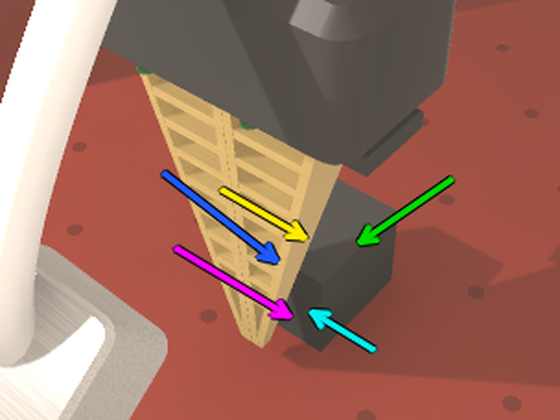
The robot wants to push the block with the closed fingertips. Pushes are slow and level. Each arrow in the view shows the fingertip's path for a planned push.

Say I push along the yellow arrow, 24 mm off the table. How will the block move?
It slides along with almost no turn.
